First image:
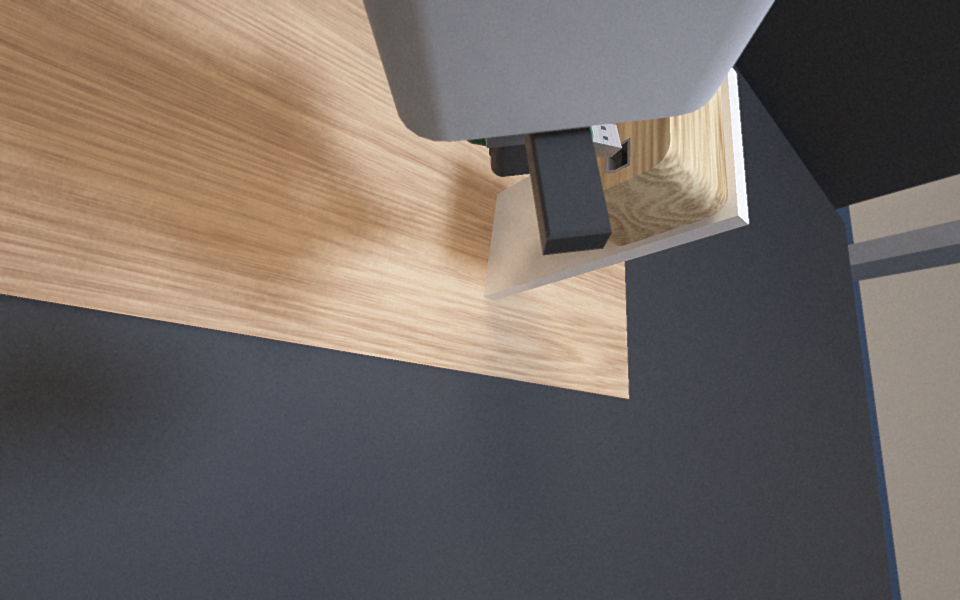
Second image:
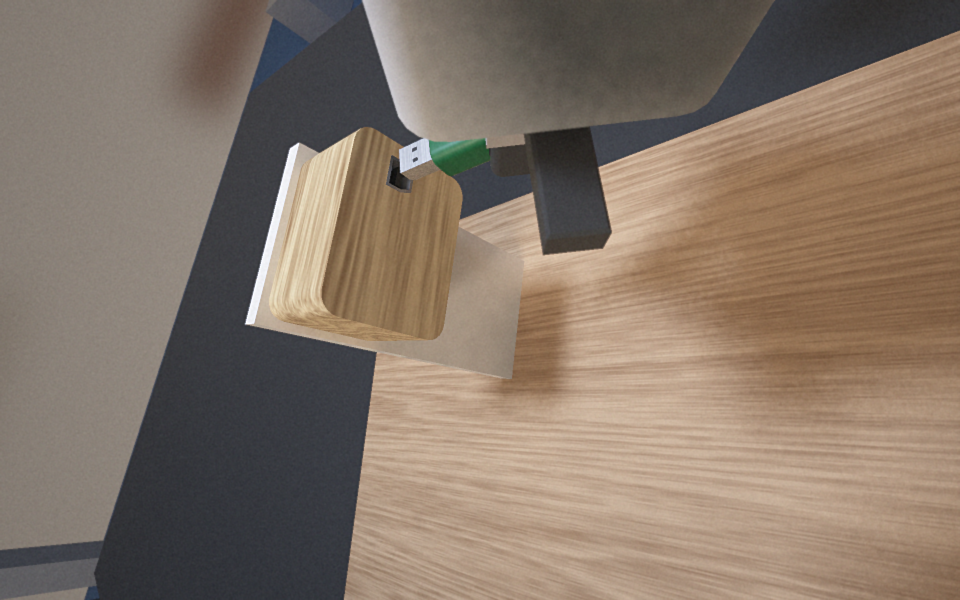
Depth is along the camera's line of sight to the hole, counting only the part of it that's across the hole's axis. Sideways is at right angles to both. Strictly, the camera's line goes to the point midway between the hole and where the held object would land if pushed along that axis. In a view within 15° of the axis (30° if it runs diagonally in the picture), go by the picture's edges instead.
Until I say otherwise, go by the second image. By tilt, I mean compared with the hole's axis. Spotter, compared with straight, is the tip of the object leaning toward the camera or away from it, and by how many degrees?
Toward the camera, 19°

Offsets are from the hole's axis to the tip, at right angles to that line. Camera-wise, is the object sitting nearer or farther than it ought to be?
nearer

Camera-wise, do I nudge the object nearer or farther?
farther

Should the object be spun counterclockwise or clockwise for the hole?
Clockwise

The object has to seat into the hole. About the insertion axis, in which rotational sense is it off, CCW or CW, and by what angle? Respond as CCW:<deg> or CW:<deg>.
CCW:5

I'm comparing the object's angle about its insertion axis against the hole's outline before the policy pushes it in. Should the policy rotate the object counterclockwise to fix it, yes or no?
No.

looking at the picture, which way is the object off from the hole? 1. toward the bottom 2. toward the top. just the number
2

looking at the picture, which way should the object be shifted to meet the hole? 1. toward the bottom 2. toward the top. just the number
1
